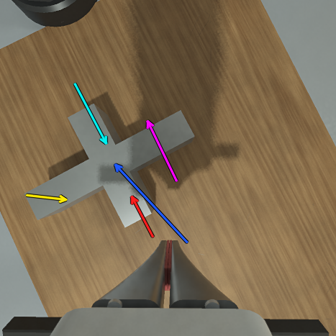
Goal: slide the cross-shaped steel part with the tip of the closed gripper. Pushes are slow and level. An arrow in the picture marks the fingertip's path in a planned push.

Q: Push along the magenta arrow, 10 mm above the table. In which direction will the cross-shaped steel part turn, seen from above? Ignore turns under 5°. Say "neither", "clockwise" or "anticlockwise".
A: anticlockwise
